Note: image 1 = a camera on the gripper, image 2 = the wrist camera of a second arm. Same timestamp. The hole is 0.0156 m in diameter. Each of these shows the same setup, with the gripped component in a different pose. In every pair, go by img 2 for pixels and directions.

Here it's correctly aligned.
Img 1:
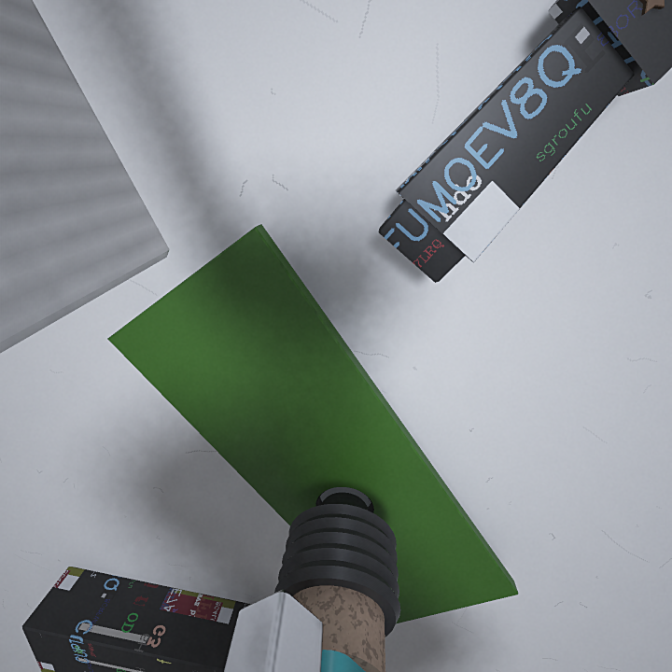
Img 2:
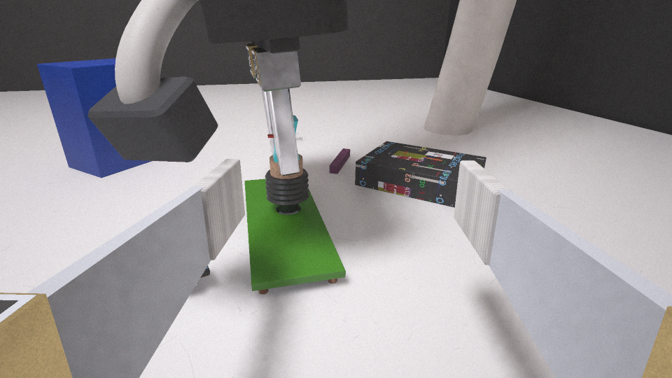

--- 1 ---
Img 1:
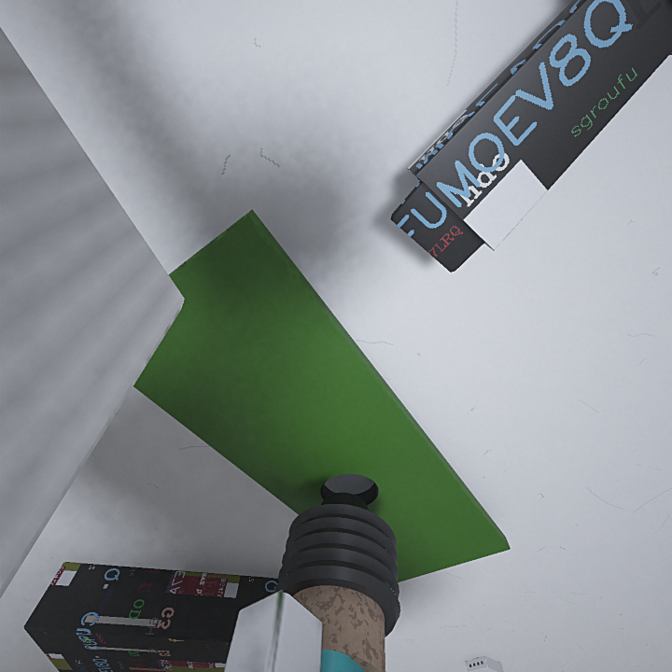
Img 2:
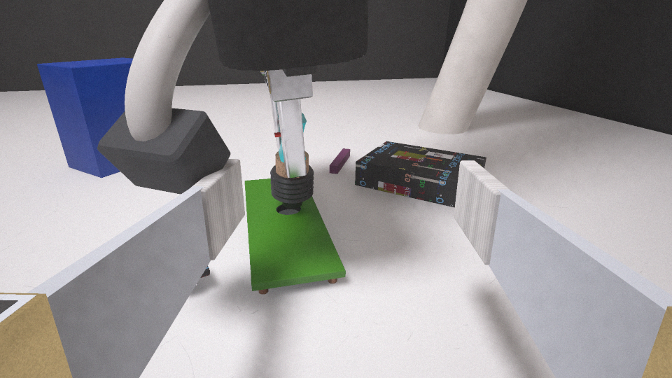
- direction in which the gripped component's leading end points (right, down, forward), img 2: [-0.06, 0.84, 0.54]
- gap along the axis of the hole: 0.0029 m
